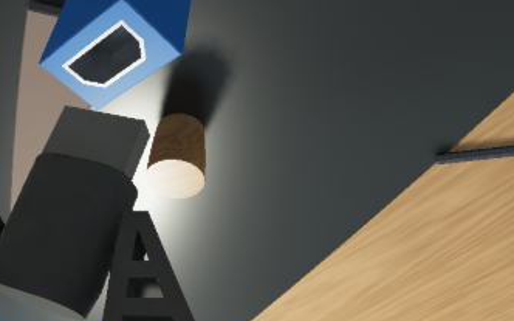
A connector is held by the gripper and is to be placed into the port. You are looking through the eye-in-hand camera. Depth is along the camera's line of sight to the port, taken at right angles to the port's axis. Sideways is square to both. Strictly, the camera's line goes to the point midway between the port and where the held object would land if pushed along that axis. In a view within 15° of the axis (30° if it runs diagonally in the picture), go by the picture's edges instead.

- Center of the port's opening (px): (107, 58)
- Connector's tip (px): (109, 124)
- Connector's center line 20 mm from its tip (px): (74, 205)
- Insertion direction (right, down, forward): [-0.02, -0.79, 0.61]
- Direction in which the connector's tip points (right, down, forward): [0.25, -0.87, 0.43]
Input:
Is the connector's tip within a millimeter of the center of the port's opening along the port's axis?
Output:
No
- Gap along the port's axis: 23.0 mm
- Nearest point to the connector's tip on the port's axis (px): (89, 124)
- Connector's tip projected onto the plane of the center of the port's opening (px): (126, 58)
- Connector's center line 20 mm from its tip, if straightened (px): (93, 197)
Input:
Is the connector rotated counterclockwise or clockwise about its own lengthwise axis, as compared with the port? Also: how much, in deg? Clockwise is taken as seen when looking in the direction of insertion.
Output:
Clockwise, 35°
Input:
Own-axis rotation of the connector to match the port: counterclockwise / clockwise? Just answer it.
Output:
Counterclockwise
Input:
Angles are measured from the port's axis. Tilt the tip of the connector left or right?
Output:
Left
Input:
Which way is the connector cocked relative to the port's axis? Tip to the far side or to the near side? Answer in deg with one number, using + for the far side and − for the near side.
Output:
-17
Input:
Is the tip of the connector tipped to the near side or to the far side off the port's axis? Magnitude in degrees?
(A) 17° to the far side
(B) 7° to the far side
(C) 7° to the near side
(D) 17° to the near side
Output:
D
